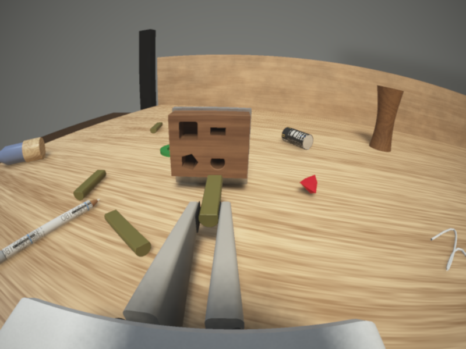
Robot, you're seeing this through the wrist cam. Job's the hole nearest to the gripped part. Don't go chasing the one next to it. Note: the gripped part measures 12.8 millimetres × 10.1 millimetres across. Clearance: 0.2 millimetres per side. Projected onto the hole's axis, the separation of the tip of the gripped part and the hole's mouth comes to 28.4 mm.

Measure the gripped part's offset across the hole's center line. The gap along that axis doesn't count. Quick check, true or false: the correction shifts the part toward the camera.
True
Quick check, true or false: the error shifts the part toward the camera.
False
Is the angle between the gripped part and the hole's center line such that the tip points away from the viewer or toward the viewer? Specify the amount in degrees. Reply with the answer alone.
toward, 2°
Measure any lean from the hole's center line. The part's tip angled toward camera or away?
toward
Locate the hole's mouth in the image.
(217, 162)
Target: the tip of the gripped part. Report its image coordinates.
(215, 179)
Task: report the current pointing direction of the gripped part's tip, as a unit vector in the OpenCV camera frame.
[0.00, -0.46, 0.89]
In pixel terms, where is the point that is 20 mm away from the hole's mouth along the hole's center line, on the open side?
(216, 171)
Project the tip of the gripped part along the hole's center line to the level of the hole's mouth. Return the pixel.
(217, 165)
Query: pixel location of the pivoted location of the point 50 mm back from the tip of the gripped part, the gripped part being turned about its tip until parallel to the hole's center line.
(209, 212)
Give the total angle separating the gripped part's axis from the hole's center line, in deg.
2°
